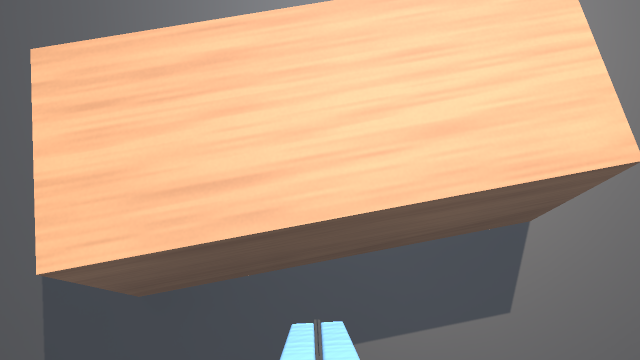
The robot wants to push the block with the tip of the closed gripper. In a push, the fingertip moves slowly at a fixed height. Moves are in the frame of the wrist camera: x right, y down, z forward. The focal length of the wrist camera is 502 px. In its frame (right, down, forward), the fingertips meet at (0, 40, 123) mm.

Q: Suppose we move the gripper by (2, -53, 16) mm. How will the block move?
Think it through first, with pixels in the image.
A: The push goes from (318, 344) to (326, 132).
In the image, it goes mostly up.
The center of mass is at (324, 150).
The push's line passes through the center of mass.
Pushing up, through the center of mass, slides it with almost no turn.
Answer: It slides along with almost no turn.

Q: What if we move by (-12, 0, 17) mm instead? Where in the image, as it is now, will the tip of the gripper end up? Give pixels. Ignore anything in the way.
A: (274, 324)
